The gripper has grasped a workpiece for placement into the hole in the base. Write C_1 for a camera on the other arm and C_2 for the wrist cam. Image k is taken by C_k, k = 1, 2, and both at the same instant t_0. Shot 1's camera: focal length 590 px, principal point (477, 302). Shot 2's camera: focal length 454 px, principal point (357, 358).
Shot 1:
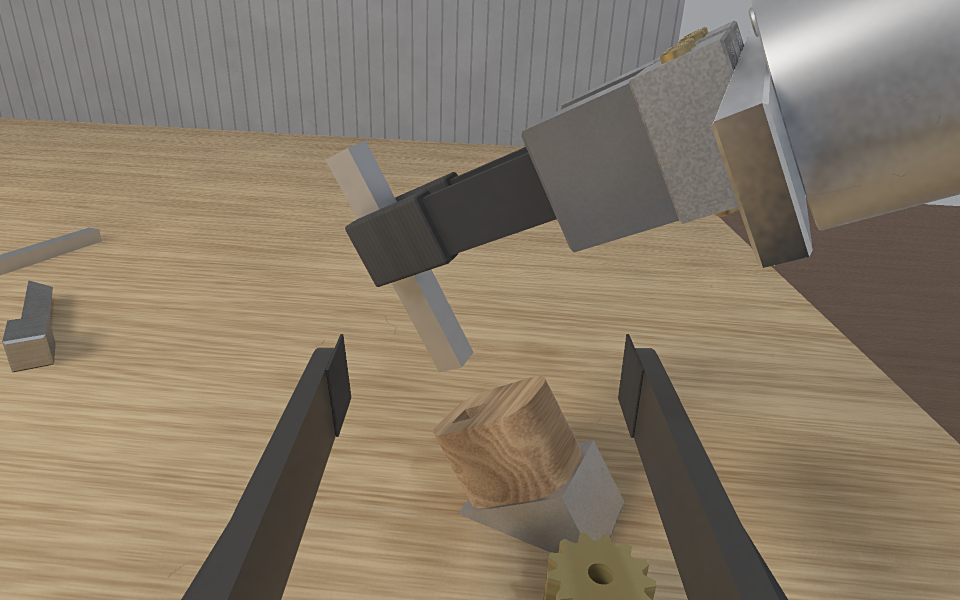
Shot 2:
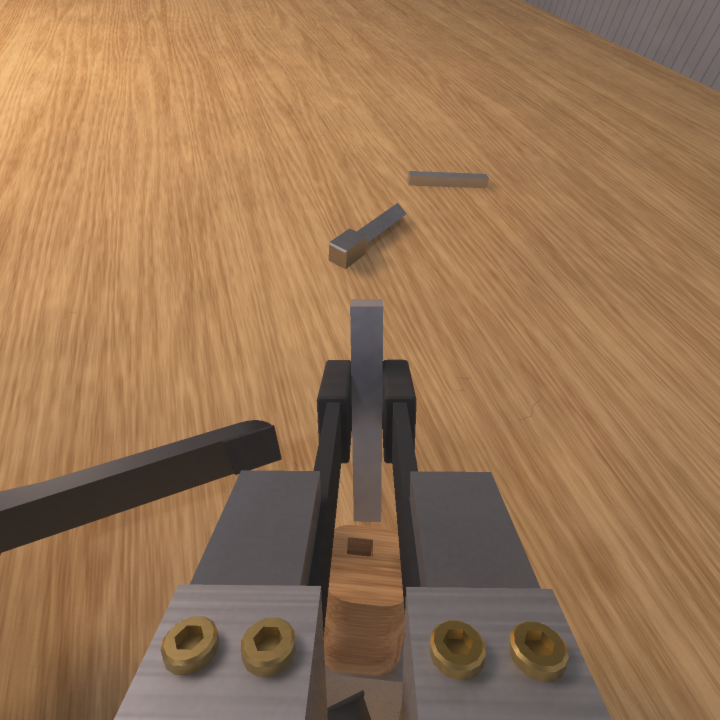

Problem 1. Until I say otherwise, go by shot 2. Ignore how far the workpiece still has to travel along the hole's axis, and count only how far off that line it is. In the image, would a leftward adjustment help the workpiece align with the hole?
Yes

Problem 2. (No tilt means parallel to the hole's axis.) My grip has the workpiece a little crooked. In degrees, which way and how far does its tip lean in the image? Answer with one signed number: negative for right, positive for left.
-7°

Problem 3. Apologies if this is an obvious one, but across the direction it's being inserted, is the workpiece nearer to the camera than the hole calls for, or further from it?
nearer

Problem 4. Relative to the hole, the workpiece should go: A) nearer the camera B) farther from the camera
B

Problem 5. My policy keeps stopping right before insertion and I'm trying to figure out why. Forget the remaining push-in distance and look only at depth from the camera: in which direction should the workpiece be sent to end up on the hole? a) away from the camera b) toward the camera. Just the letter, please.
a

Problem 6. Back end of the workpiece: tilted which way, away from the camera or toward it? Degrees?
Toward the camera, 6°

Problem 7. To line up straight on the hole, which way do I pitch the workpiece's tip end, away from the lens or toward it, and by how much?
Toward the lens, 6°
